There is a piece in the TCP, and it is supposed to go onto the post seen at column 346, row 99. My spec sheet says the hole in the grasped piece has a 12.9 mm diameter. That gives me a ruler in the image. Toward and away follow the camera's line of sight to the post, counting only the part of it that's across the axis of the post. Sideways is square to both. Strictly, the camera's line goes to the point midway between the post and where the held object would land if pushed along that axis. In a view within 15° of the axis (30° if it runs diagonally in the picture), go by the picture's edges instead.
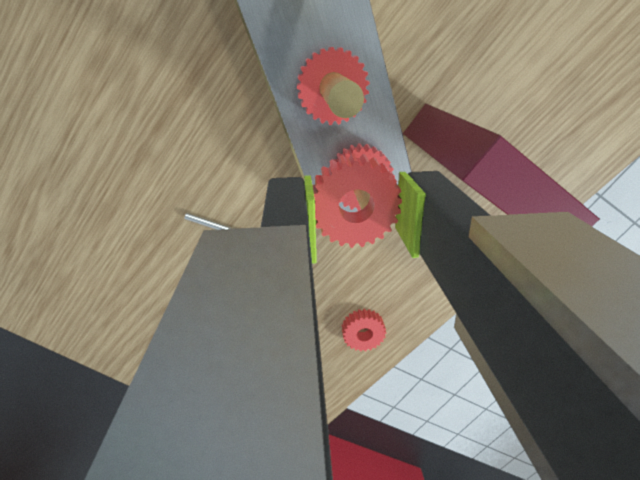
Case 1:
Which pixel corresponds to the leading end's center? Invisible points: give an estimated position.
[353, 196]
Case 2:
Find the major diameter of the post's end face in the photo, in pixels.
38
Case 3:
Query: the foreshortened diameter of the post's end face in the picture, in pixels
35
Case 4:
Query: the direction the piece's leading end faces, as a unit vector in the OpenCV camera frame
[-0.04, -0.45, 0.89]
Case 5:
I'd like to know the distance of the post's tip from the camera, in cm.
14.4 cm
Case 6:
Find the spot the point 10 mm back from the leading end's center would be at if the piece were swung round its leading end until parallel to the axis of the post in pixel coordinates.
[357, 206]
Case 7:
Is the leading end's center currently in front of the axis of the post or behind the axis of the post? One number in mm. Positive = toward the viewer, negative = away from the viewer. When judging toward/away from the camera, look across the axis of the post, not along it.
-31.1
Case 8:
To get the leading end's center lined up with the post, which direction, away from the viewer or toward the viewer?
Toward
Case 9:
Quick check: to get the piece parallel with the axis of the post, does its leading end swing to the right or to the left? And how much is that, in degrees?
1 degree left
